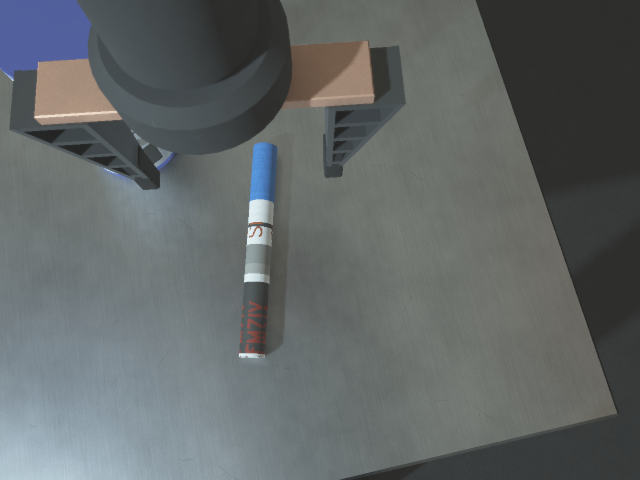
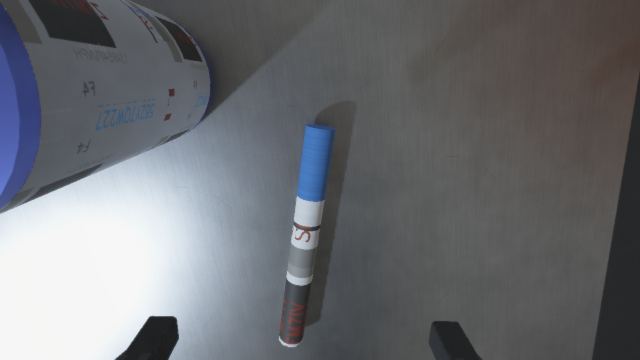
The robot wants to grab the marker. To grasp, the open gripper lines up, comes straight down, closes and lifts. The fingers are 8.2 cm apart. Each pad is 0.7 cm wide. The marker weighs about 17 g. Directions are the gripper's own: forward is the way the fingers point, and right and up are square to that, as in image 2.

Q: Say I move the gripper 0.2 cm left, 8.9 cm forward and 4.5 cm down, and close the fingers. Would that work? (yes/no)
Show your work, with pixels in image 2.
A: Open fingertips: [237, 284] and [368, 287]
Their height above the table: 0.8 cm
Way in: clear.
The fingers overlap it by 0.8 cm from their tips.
Width at the pads: 1.5 cm
Once gripped, the pads press on it about 5° from head-on.
Weight: about 17 g
Center of mass: [304, 242], 3.1 cm horizontally from the middle of where it's gripped
The pads can hold that.
Answer: yes

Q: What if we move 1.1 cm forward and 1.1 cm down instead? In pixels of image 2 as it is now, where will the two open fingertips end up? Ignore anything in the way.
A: [193, 330] and [414, 334]

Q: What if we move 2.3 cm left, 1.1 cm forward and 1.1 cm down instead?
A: [128, 329] and [352, 333]

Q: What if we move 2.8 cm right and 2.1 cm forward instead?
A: [274, 289] and [482, 294]

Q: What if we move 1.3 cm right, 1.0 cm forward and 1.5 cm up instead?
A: [226, 270] and [463, 276]

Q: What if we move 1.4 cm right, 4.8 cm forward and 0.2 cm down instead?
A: [249, 256] and [423, 260]
